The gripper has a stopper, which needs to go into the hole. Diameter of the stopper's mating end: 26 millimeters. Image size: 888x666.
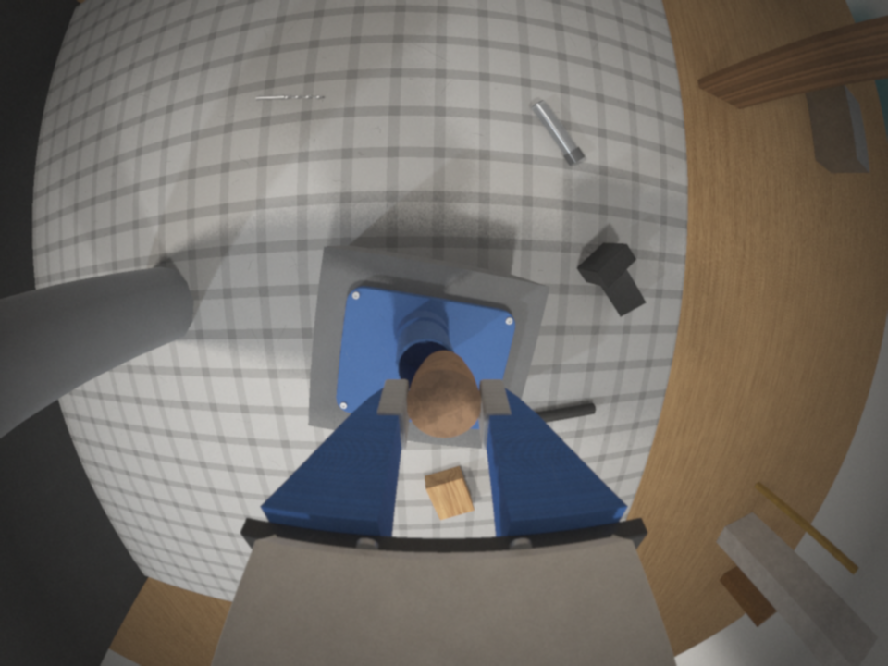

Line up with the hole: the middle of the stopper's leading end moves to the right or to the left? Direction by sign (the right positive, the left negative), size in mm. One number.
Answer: -7.4

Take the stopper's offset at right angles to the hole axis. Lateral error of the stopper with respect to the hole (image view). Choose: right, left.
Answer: Right

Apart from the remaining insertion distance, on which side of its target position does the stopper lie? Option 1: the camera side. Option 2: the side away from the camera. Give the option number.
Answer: 2

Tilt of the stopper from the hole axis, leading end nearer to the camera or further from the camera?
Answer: further

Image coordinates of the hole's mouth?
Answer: (426, 368)

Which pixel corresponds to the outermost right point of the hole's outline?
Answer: (455, 362)

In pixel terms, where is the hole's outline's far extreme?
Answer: (432, 394)

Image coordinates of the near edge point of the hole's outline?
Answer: (420, 341)

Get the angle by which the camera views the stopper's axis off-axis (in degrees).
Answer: 19.6

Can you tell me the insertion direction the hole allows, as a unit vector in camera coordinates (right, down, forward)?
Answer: [-0.10, -0.25, 0.96]

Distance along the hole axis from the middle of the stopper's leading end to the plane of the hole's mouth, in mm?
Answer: 3.5 mm

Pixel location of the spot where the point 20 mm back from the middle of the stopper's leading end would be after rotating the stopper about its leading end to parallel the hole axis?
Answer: (449, 390)

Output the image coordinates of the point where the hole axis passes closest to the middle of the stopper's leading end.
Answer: (427, 371)

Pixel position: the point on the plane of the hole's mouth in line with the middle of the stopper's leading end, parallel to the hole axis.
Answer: (443, 370)
